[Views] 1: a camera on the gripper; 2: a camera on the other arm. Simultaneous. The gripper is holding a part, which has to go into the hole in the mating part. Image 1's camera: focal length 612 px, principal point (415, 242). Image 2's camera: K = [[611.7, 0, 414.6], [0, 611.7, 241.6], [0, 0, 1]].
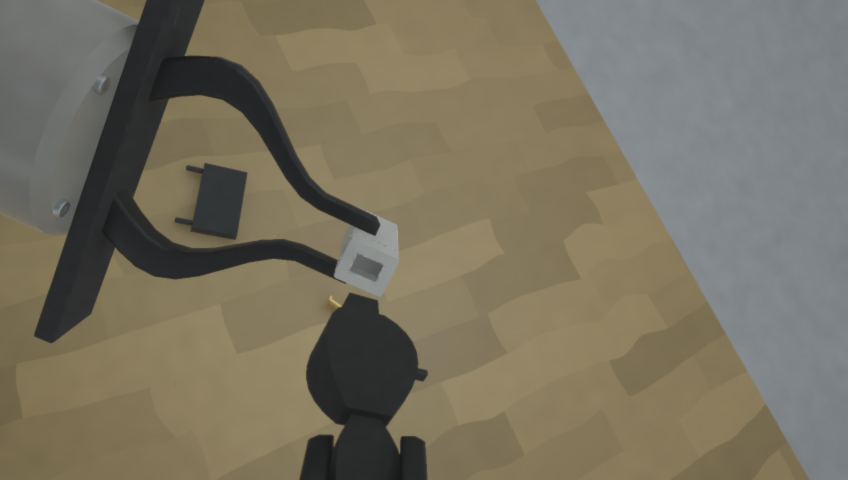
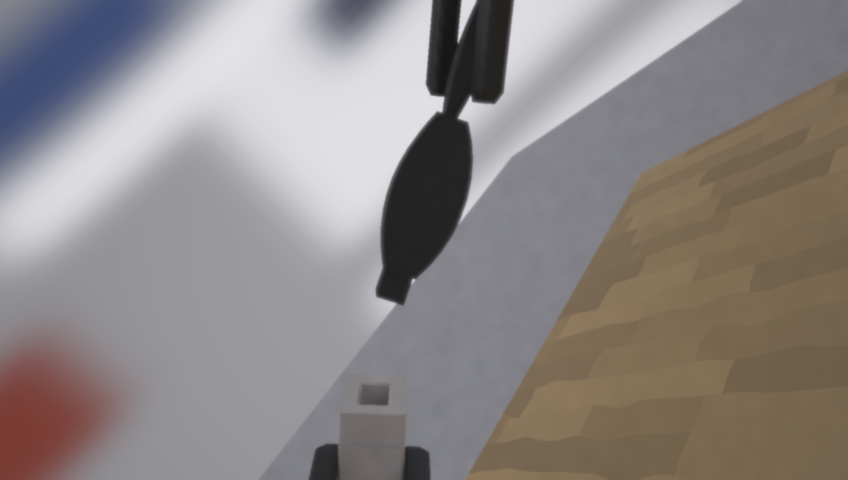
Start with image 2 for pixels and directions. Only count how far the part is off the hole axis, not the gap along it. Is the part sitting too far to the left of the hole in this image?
No

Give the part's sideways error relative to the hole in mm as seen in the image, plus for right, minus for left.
+2.1 mm

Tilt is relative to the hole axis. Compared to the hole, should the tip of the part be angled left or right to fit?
Right.

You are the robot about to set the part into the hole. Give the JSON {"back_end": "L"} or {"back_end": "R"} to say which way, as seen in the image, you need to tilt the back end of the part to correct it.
{"back_end": "L"}

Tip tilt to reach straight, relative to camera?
12° away from the camera.

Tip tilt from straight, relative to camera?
12° toward the camera.
